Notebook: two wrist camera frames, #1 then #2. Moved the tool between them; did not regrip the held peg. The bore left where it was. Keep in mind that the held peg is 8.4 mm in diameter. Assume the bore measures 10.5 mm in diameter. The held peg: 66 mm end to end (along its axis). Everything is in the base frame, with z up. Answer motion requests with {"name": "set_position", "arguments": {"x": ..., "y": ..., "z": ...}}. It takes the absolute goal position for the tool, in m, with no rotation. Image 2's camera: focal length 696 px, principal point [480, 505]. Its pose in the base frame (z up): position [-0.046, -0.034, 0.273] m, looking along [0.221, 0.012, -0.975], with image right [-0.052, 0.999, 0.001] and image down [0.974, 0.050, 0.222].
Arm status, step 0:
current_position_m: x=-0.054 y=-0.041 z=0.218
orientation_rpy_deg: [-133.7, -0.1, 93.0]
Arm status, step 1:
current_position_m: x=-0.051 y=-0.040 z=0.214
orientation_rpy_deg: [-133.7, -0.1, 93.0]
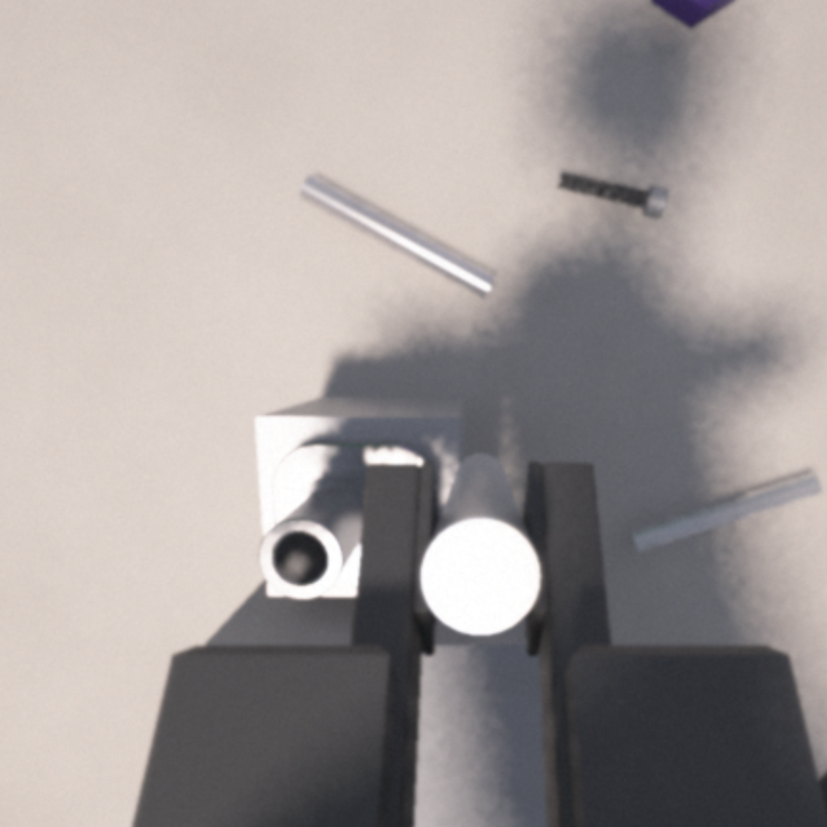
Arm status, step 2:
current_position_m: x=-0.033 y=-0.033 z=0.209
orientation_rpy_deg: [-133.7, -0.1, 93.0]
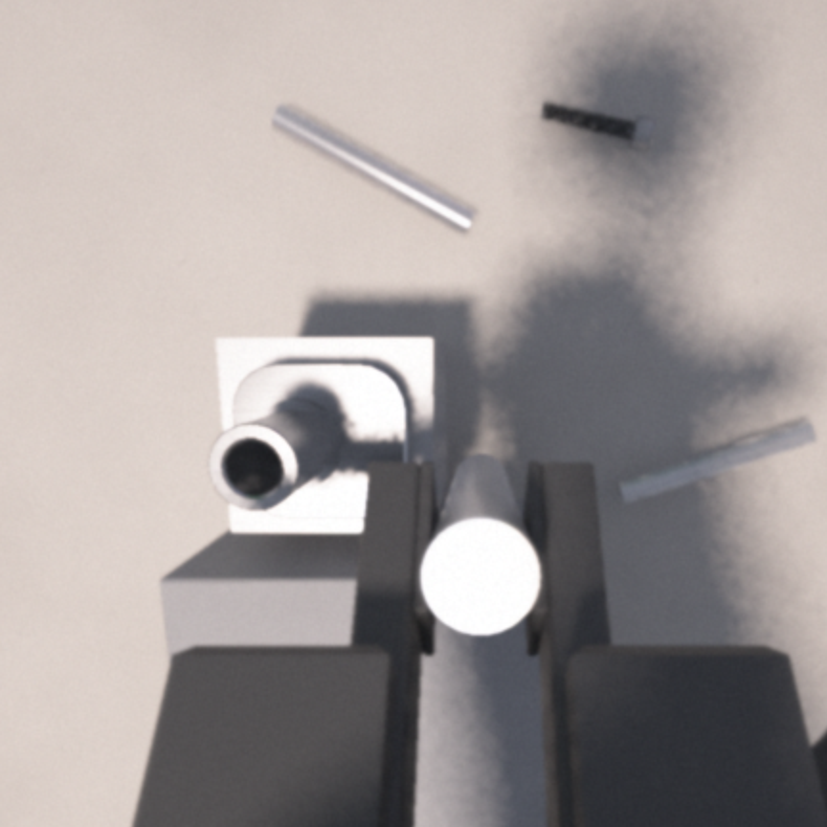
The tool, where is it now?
x=-0.033 y=-0.033 z=0.209
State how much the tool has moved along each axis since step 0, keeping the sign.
x=0.021 y=0.008 z=-0.009
